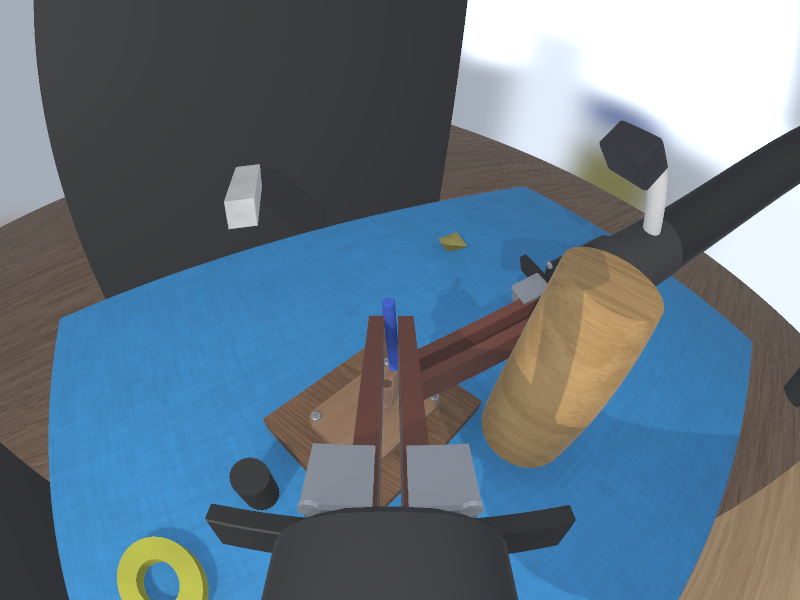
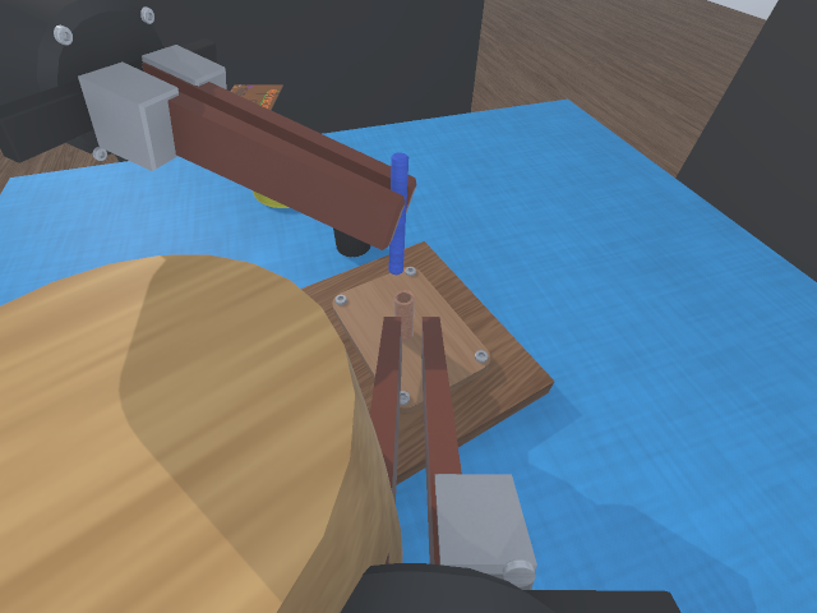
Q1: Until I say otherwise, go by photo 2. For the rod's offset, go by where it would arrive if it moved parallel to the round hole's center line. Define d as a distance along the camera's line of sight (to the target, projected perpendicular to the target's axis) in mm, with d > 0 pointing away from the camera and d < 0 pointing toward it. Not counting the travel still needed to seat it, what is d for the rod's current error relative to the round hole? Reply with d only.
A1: -2

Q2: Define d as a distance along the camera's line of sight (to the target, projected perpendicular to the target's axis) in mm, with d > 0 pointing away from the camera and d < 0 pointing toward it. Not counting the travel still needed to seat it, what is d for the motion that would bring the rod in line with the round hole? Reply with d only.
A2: 2

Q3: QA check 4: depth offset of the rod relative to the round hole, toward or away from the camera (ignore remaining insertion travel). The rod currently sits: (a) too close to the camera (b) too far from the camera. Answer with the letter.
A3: a

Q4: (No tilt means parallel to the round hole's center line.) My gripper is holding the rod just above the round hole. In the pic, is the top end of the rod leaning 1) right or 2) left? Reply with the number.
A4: 1

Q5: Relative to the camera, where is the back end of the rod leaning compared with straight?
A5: Away from the camera

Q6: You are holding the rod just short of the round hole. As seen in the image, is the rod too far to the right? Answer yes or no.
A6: No
